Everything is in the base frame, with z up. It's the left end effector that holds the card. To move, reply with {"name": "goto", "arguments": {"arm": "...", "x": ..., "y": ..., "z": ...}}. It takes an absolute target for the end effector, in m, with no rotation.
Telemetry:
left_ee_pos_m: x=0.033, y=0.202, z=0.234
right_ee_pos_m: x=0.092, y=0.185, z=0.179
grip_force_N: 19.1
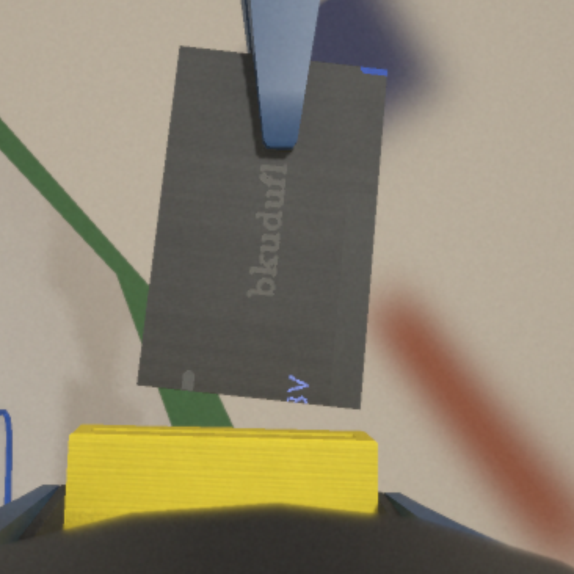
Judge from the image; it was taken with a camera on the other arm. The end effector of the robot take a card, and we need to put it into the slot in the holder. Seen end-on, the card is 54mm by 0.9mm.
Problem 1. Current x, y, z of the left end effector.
x=0.033, y=0.202, z=0.234

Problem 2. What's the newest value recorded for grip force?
19.1 N
